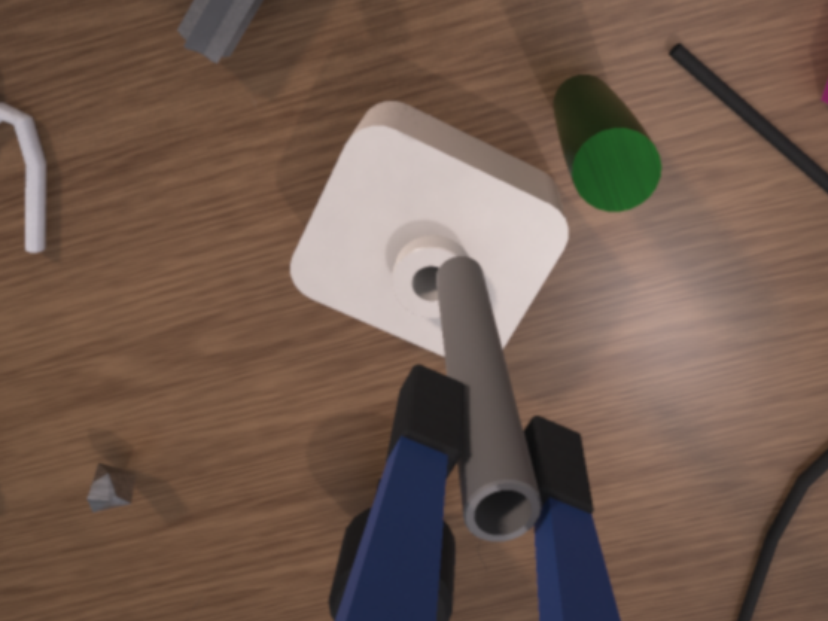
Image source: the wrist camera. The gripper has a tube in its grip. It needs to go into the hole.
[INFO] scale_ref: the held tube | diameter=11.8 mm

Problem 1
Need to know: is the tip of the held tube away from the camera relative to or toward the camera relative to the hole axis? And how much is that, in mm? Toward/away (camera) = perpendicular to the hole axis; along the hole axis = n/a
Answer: toward, 21.3 mm

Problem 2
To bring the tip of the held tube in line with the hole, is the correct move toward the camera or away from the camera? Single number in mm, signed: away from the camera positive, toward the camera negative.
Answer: 21.3

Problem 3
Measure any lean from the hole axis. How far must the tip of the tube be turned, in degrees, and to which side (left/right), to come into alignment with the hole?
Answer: 8 degrees, right

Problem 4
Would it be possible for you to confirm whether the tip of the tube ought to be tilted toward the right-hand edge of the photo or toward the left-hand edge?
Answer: It ought to be tilted toward the right-hand edge.

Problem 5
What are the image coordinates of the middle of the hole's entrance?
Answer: [431, 283]

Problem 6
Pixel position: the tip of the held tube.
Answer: [459, 277]

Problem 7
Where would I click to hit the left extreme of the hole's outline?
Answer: [411, 281]

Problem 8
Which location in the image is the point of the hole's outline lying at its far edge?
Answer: [429, 301]

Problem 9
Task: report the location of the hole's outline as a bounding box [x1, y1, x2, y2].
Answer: [411, 266, 451, 301]

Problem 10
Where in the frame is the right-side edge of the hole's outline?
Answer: [451, 286]

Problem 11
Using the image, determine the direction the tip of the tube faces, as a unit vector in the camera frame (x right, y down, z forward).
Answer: [-0.13, -0.32, 0.94]

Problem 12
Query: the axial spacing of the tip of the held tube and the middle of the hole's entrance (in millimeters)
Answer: 32.1 mm

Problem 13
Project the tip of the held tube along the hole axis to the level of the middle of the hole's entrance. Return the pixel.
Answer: [464, 222]

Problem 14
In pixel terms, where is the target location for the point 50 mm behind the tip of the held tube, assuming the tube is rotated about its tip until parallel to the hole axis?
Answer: [447, 417]

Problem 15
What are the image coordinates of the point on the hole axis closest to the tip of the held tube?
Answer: [421, 347]
